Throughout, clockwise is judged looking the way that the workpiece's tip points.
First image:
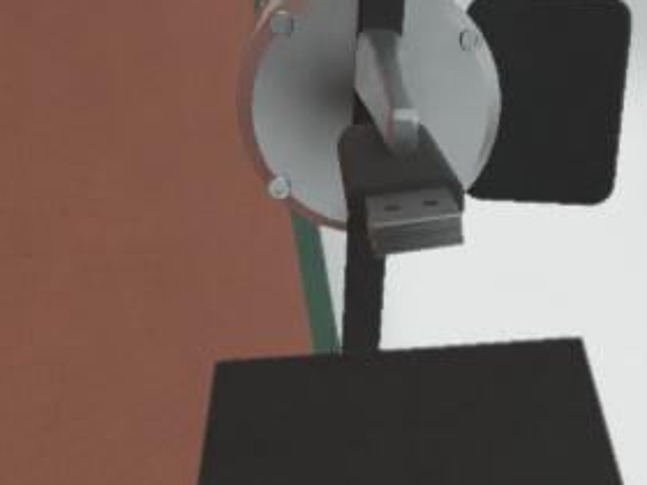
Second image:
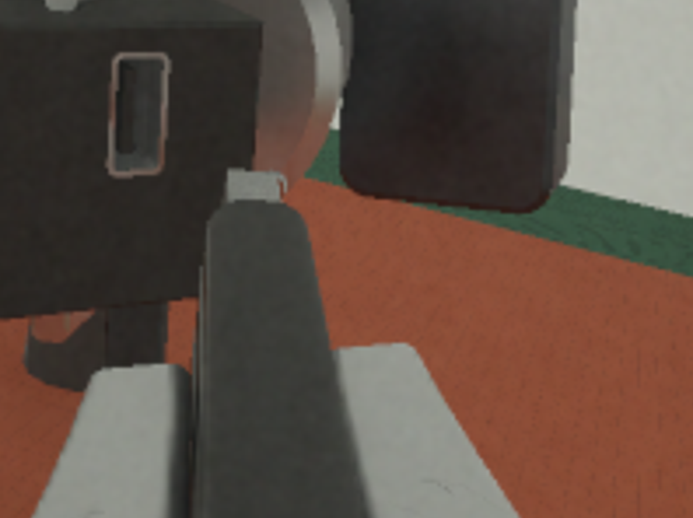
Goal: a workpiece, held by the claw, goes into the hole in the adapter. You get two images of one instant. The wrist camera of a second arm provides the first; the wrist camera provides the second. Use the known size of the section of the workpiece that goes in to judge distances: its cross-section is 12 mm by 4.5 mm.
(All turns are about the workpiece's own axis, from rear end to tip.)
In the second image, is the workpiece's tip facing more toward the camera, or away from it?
away
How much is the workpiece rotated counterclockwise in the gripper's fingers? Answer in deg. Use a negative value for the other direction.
-10
